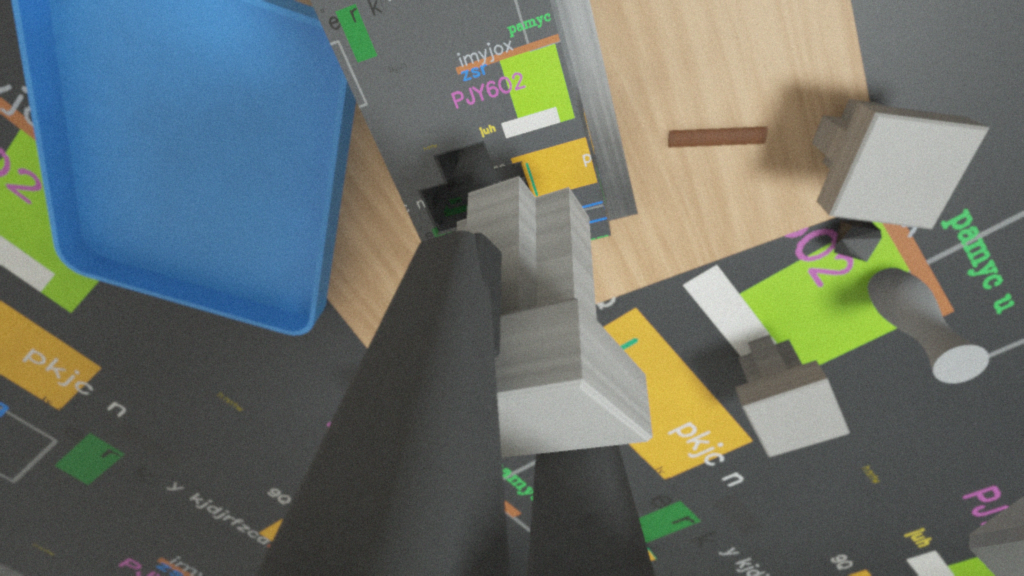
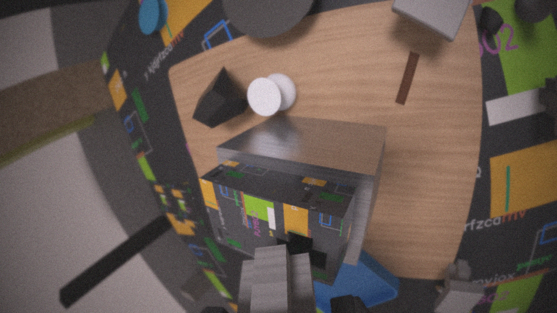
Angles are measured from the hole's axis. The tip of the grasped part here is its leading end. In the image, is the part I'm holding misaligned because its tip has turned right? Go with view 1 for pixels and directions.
No
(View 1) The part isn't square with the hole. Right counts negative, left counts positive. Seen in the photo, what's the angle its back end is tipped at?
-11°
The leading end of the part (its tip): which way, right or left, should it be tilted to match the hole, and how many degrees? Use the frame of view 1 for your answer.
Right, 11°
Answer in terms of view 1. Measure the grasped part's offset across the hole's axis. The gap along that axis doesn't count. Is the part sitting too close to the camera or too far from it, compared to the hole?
Too close
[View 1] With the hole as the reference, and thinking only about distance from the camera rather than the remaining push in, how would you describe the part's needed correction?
Further from the camera
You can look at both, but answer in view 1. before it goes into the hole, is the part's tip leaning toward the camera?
yes
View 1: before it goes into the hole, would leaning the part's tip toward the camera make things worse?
yes
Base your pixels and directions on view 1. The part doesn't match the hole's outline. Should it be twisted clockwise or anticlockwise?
clockwise
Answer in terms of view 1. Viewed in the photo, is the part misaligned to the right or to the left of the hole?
Right
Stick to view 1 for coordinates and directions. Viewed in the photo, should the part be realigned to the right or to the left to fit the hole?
Left
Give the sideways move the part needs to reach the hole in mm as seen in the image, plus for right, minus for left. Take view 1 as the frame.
-11.7 mm
